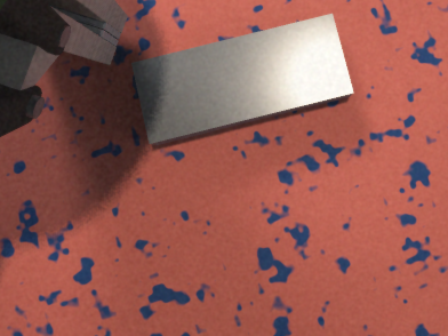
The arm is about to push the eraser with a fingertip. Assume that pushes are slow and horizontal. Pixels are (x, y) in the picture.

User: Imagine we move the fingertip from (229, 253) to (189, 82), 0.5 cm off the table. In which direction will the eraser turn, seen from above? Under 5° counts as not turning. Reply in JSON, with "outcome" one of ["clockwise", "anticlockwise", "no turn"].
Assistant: {"outcome": "clockwise"}
